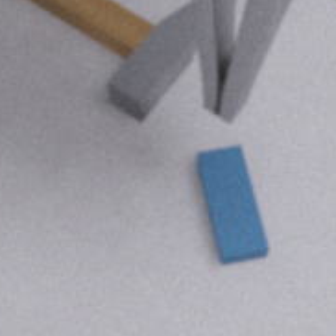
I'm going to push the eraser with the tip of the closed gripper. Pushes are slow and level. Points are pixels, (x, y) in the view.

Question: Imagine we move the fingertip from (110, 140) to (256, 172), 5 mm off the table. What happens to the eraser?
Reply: It slides, and turns clockwise by about 50° (seen from above).
